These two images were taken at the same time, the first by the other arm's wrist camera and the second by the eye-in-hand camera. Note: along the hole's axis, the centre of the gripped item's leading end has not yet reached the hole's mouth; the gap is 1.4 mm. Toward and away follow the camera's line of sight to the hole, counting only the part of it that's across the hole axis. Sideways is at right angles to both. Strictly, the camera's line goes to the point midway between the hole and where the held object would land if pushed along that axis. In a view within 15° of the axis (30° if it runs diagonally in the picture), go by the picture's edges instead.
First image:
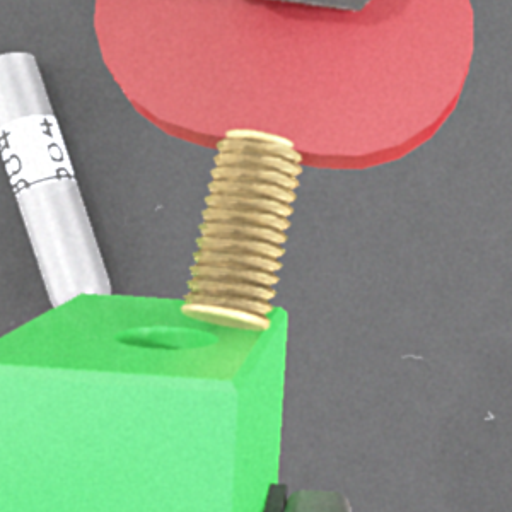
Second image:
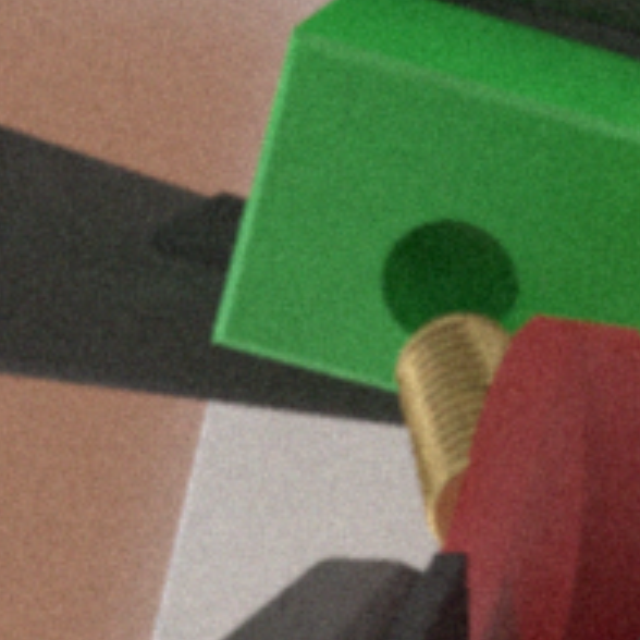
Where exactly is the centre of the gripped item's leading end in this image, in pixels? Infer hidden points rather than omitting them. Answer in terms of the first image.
(224, 320)
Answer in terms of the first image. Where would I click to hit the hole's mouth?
(166, 337)
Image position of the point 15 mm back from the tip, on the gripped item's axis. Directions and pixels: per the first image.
(259, 159)
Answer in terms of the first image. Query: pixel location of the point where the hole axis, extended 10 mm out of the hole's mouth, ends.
(171, 222)
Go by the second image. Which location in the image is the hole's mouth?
(449, 284)
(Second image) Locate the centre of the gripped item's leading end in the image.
(459, 365)
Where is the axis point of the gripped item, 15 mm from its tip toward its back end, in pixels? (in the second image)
(493, 495)
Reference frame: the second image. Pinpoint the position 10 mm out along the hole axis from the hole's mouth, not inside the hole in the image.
(419, 336)
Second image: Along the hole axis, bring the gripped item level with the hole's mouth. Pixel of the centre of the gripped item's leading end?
(463, 357)
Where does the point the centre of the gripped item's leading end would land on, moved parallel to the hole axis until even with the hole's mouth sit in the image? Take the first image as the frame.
(223, 336)
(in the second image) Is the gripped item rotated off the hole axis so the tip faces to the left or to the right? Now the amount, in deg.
20.2 degrees left
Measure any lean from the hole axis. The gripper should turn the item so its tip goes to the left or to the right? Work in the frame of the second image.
So the tip goes to the right.
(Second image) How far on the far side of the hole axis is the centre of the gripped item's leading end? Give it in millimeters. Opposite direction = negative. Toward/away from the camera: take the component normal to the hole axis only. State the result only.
+4.0
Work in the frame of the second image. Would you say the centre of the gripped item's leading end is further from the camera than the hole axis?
yes
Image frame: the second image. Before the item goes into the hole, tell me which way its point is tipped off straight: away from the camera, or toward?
Toward
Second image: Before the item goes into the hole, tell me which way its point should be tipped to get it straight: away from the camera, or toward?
Away
